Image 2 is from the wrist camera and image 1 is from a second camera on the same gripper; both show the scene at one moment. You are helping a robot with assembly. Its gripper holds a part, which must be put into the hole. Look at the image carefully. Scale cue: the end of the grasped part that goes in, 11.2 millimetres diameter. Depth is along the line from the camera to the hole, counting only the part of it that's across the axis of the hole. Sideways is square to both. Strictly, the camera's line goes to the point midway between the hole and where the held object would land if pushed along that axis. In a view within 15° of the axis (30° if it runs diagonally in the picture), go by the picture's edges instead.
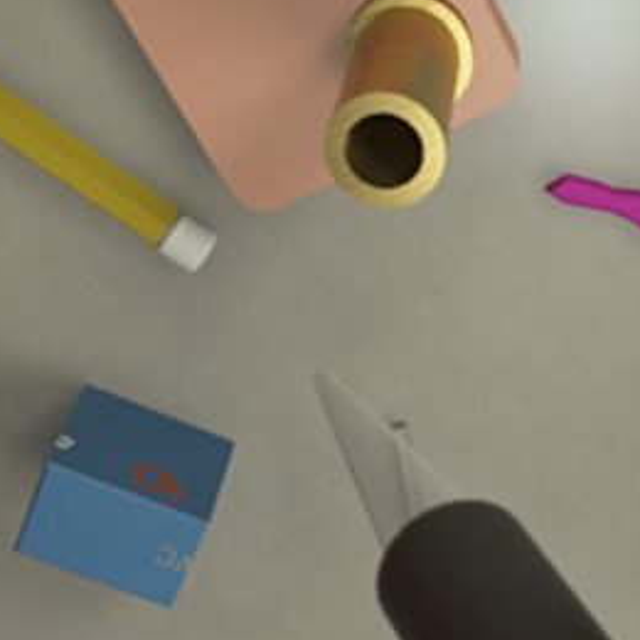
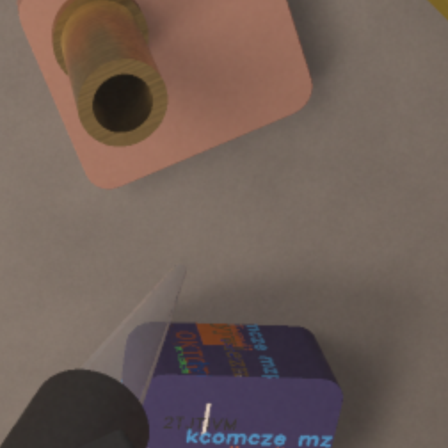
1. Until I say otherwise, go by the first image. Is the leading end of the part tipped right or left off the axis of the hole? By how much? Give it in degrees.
Left, 22 deg
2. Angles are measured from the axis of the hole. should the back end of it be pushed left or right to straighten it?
left
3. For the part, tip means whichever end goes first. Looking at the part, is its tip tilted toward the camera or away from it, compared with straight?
away
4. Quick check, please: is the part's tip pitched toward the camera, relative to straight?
No
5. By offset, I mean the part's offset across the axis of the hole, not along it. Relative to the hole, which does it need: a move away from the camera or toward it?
away
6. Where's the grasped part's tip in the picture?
(322, 377)
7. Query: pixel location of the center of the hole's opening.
(384, 151)
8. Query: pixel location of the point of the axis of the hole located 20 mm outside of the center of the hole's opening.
(371, 202)
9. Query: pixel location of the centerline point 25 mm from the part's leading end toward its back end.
(389, 476)
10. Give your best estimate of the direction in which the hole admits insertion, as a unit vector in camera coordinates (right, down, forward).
[0.00, -0.54, 0.84]
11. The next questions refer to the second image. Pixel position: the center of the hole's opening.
(122, 103)
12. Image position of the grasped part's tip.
(179, 270)
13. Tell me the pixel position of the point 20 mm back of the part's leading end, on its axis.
(144, 330)
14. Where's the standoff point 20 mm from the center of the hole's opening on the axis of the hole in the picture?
(134, 138)
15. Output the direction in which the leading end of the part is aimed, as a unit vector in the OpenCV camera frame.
[0.40, -0.52, 0.76]
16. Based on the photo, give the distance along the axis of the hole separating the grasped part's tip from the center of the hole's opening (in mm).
74.7 mm
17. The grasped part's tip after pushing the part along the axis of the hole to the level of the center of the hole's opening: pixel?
(123, 108)
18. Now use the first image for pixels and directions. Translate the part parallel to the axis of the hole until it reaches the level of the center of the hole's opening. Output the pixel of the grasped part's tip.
(381, 145)
